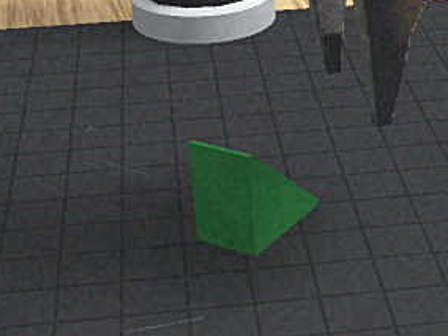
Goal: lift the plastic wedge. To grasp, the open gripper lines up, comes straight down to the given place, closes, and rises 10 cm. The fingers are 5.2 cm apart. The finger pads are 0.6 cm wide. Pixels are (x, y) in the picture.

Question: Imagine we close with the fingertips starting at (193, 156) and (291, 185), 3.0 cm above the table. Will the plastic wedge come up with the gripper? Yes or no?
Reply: Yes
